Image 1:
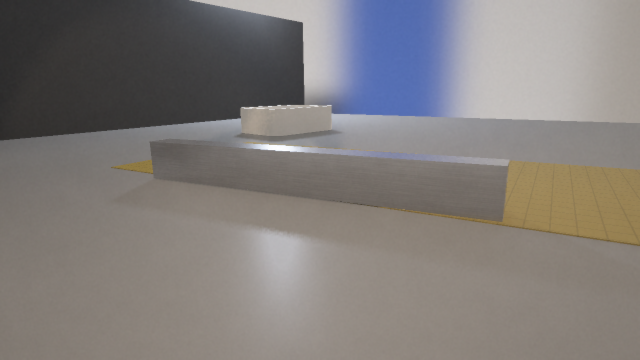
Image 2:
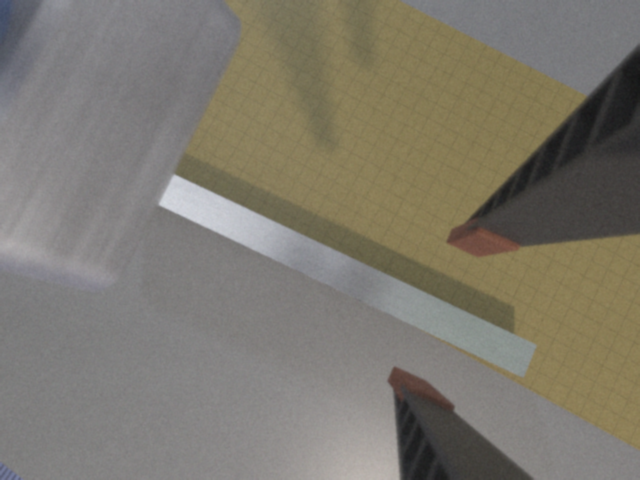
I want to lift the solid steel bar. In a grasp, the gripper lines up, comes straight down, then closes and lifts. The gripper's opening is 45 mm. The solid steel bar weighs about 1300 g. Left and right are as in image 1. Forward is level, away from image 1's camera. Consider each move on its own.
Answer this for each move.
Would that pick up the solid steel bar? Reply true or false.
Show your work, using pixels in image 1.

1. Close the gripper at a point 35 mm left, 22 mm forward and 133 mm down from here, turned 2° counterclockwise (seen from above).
Open fingertips: (279, 178) and (310, 165)
Their height above the table: 15 mm
Way in: clear.
The fingers overlap it by 16 mm from their tips.
Width at the pads: 21 mm
Once gripped, the pads press on it head-on.
Weight: about 1300 g
Center of mass: (296, 170), 1 mm horizontally from the middle of where it's gripped
The pads can hold that.
Answer: true

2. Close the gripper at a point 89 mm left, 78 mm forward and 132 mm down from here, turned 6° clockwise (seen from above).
Open fingertips: (216, 161) and (253, 153)
Their height above the table: 16 mm
Way in: a finger hits the solid steel bar at (208, 143).
Answer: false

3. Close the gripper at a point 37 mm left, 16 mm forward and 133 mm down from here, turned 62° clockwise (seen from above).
Open fingertips: (259, 173) and (324, 172)
Their height above the table: 15 mm
Way in: a finger hits the solid steel bar at (325, 151).
Answer: false
